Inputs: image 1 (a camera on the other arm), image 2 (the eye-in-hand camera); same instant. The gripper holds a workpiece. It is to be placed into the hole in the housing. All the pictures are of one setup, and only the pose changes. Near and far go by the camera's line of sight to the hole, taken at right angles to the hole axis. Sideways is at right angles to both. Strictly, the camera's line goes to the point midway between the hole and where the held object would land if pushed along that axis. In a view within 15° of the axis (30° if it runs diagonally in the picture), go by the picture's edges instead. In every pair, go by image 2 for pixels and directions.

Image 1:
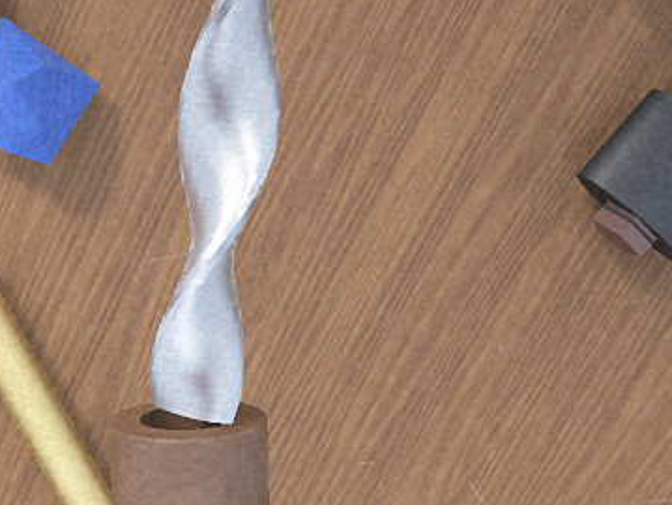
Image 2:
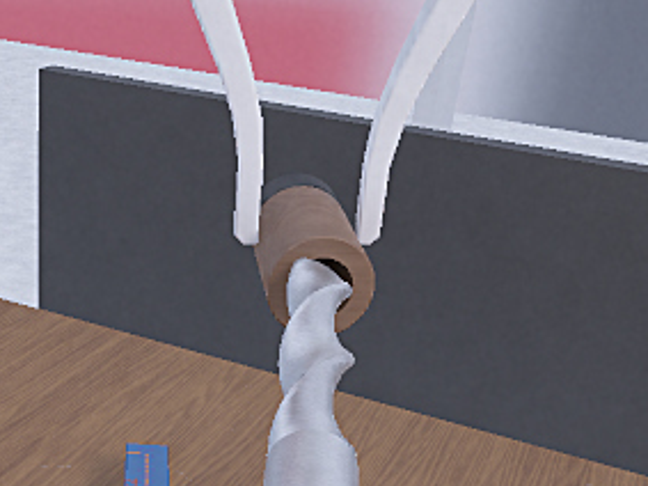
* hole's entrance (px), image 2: (320,288)
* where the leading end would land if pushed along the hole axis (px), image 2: (319,276)

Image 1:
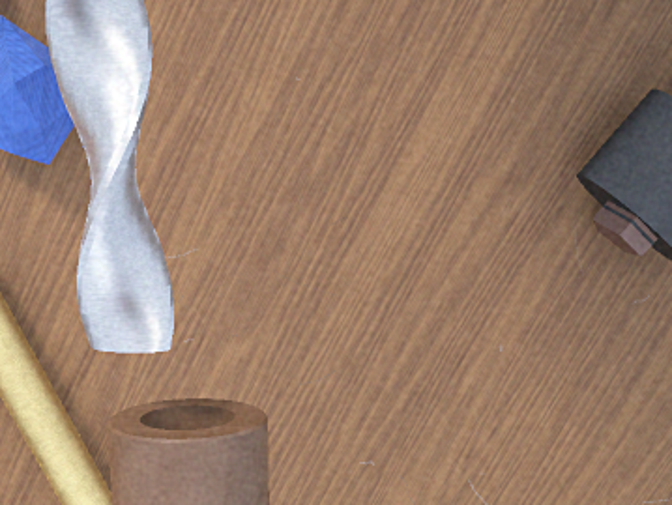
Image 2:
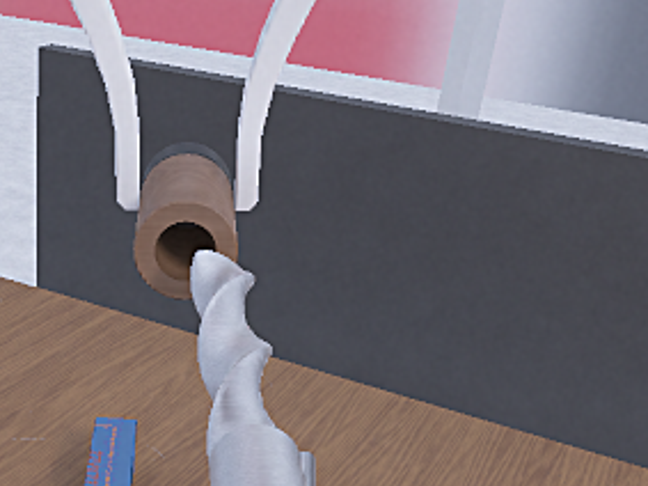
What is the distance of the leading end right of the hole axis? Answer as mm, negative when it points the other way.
7
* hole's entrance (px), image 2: (185,251)
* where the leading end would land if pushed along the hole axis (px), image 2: (219,252)

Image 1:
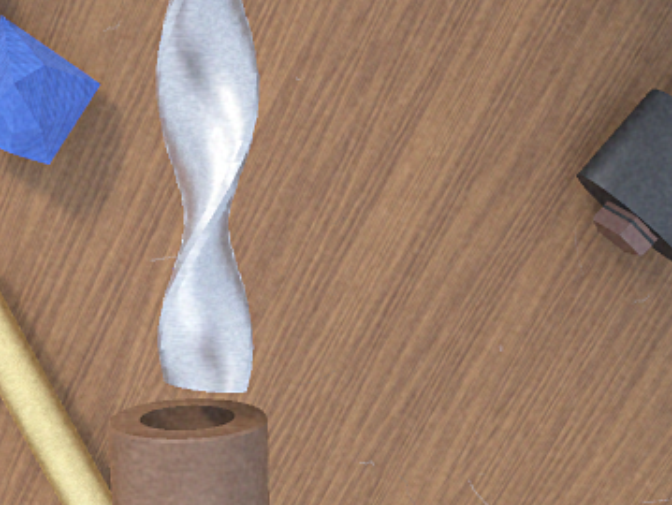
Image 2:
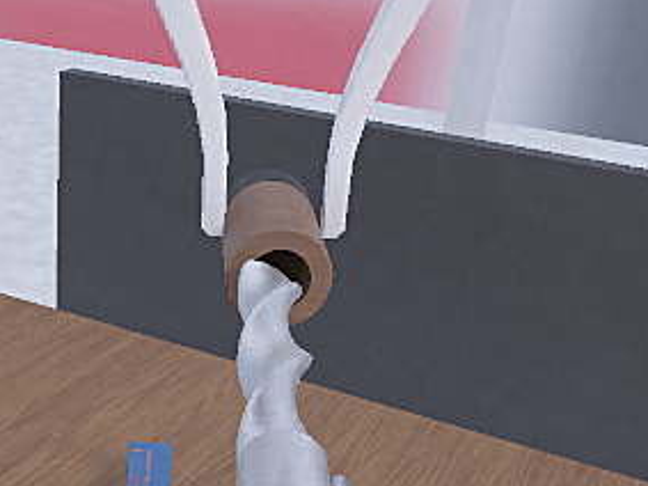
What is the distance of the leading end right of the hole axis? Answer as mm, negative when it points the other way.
-2
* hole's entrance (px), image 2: (279,279)
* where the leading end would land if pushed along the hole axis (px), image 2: (267,272)
